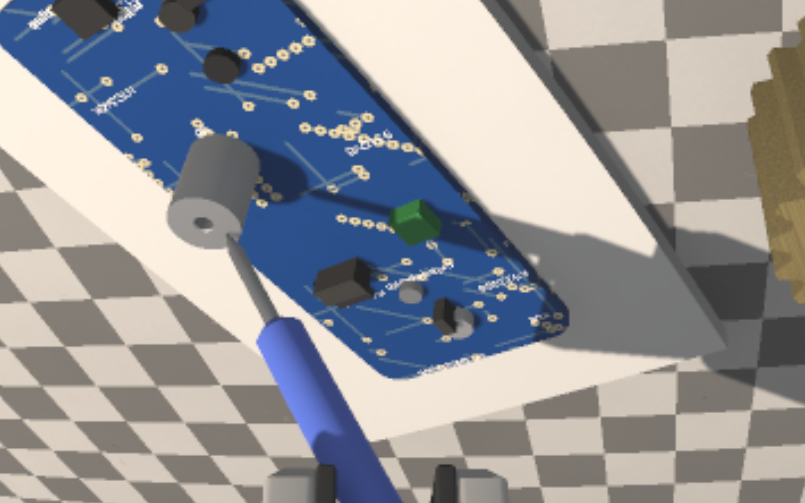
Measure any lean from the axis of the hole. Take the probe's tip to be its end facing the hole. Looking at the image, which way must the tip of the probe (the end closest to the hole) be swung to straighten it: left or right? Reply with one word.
right
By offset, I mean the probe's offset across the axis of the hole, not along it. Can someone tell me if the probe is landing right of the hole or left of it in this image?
It's landing right of it.
